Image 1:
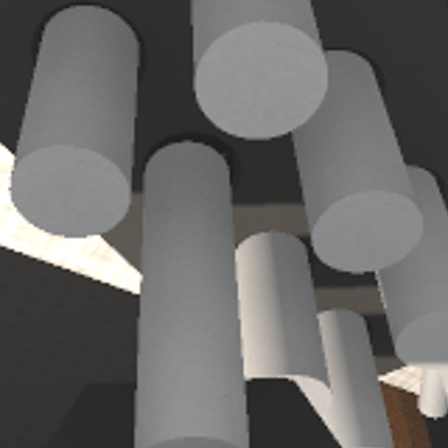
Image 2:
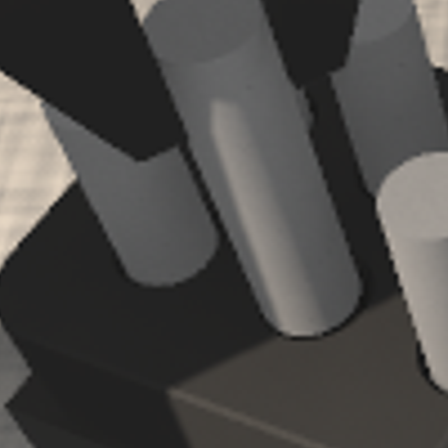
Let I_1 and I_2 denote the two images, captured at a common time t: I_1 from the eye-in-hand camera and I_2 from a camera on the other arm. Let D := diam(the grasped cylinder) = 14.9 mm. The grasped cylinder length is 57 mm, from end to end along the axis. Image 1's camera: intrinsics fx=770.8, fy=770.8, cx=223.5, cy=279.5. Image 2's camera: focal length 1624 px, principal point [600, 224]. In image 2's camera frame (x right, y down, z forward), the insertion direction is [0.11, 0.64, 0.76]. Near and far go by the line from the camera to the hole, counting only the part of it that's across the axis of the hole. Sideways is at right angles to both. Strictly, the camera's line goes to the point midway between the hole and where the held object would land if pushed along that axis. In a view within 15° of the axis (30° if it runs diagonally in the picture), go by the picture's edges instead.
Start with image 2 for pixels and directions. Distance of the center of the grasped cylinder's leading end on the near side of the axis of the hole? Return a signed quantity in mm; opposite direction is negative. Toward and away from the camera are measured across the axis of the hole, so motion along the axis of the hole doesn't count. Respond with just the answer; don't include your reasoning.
0.4
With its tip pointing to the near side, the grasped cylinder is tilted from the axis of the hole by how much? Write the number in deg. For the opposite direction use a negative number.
-2
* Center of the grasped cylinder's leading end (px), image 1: [187, 175]
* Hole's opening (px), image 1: [191, 173]
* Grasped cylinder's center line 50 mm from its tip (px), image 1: [191, 419]
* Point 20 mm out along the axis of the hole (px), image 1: [194, 251]
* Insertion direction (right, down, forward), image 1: [-0.05, -0.72, 0.69]
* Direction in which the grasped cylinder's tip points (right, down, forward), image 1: [-0.04, -0.74, 0.67]
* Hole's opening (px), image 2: [316, 292]
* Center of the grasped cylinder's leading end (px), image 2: [311, 294]
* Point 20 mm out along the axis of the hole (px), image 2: [281, 205]
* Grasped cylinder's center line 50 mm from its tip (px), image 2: [217, 60]
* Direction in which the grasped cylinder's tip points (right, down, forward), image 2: [0.10, 0.62, 0.78]
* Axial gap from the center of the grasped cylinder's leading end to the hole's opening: 0.4 mm
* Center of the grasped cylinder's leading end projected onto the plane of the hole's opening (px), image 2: [311, 296]
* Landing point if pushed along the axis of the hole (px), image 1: [187, 174]
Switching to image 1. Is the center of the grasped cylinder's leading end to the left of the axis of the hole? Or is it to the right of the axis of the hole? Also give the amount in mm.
Left, 0.8 mm
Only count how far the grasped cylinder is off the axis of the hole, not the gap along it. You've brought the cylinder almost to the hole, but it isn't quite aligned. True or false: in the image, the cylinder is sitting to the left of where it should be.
True
